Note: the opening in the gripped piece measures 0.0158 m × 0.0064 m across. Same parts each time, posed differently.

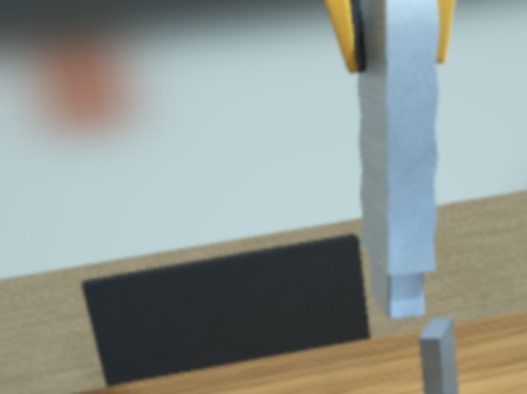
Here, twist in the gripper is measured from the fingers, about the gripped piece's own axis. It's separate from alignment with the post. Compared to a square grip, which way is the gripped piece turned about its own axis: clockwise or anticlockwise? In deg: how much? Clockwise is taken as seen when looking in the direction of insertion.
Anticlockwise, 26°
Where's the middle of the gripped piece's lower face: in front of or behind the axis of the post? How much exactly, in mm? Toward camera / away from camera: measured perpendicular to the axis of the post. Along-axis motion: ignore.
Behind, 12 mm
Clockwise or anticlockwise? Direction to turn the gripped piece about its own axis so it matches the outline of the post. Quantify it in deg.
Clockwise, 34°
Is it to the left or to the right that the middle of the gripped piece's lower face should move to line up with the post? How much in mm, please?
Right, 10 mm
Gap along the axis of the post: 3 mm

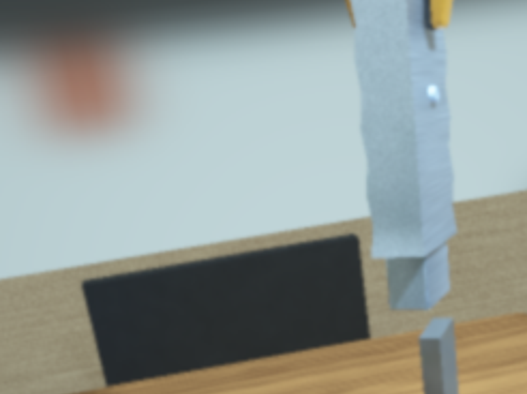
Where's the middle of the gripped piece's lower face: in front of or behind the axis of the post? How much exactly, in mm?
In front, 8 mm
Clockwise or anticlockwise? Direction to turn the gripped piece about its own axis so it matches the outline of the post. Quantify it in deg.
Anticlockwise, 1°
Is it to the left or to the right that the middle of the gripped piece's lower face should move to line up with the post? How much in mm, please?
Right, 3 mm
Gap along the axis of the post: 11 mm

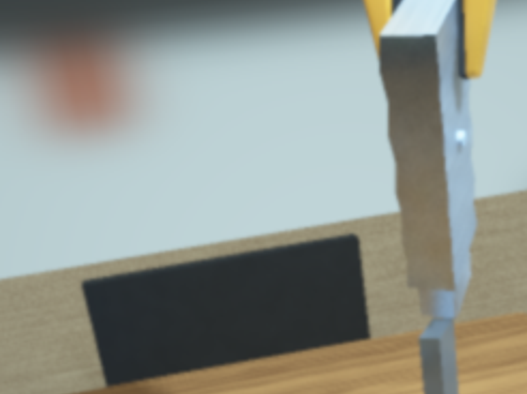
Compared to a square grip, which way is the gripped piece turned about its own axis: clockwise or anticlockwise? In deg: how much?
Clockwise, 1°
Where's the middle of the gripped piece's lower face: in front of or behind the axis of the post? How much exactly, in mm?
Behind, 15 mm
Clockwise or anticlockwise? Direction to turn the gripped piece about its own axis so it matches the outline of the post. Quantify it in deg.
0°
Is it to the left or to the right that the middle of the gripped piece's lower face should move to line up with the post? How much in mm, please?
Left, 3 mm
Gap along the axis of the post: 4 mm

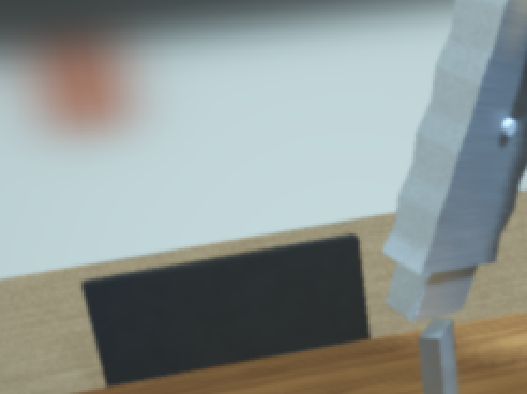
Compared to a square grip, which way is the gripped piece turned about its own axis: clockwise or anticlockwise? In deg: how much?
Clockwise, 7°
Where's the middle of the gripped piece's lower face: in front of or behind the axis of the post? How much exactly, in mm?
In front, 7 mm
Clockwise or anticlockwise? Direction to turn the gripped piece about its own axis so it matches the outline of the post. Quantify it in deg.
Anticlockwise, 26°
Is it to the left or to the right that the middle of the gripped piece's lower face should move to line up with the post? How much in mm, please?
Right, 3 mm
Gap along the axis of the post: 8 mm

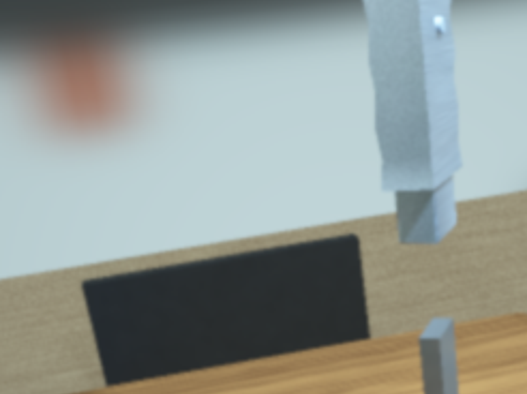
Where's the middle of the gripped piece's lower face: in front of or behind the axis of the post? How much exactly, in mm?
0 mm
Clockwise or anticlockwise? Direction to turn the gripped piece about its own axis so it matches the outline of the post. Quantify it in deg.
0°
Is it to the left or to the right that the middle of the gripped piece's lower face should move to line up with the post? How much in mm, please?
0 mm
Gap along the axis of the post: 25 mm

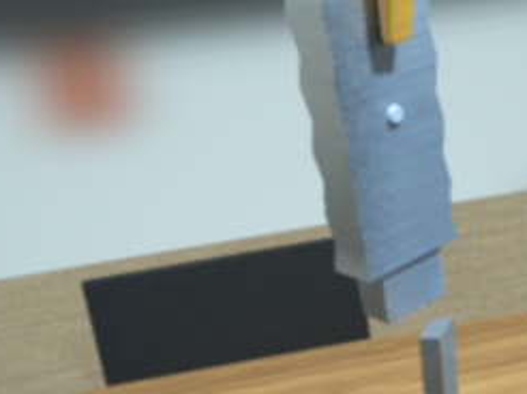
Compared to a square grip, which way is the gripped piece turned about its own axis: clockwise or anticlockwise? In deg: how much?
0°
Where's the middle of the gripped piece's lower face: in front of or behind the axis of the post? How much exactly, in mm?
In front, 6 mm
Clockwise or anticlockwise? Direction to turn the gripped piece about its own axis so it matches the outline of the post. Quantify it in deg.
Anticlockwise, 32°
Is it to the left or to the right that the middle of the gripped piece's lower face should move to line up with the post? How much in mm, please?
Right, 7 mm
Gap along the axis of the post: 9 mm

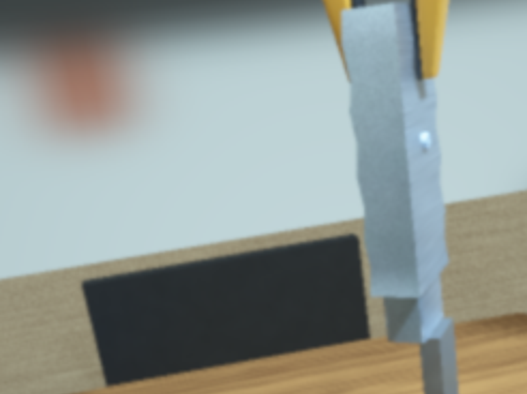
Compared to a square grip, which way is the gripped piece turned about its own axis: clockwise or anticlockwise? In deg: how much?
0°
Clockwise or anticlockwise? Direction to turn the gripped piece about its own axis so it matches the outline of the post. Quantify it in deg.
0°
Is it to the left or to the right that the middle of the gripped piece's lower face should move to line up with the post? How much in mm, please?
Right, 5 mm
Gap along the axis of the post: 0 mm

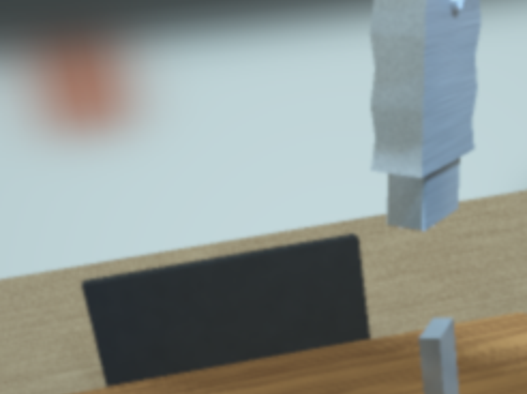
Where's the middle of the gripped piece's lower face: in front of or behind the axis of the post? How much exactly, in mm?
In front, 6 mm
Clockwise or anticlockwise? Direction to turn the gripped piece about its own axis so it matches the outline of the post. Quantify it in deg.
Anticlockwise, 11°
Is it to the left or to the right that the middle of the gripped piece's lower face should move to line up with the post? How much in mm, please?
Right, 1 mm
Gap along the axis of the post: 31 mm
